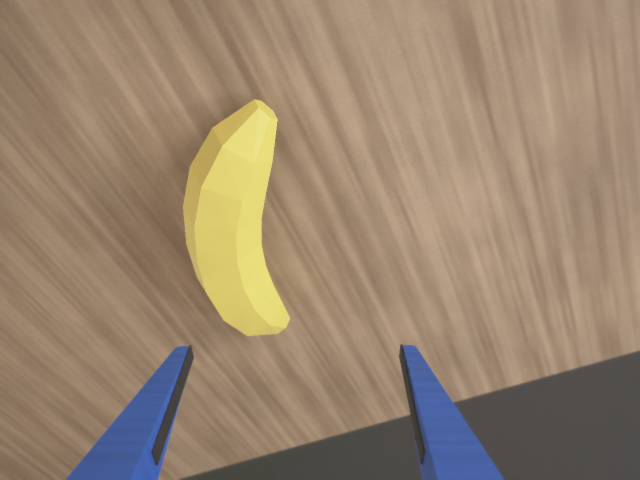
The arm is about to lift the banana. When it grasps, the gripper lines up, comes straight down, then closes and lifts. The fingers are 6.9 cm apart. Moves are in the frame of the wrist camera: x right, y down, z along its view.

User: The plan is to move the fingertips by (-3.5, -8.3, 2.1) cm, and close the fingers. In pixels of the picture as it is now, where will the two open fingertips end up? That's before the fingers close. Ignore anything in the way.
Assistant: (117, 119) and (298, 117)

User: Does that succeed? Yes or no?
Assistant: No

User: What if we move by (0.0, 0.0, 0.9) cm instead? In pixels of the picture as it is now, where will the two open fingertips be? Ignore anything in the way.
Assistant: (200, 344) and (394, 343)

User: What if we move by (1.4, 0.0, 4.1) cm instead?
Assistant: (253, 326) and (415, 325)

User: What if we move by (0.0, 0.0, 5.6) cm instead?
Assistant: (228, 320) and (377, 319)

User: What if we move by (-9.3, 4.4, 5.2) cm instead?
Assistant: (20, 418) and (171, 417)

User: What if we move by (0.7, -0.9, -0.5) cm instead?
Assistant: (209, 327) and (423, 325)

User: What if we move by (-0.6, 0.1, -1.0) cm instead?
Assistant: (162, 361) and (384, 360)

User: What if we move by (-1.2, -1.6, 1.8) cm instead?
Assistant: (174, 296) and (358, 295)

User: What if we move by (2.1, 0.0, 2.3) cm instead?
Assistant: (263, 335) and (442, 334)
